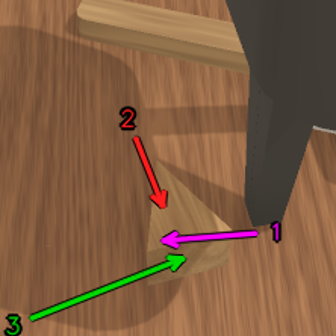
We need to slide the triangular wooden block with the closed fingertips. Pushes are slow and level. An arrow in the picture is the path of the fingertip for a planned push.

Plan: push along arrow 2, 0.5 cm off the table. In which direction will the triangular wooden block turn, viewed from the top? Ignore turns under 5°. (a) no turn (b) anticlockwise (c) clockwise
a
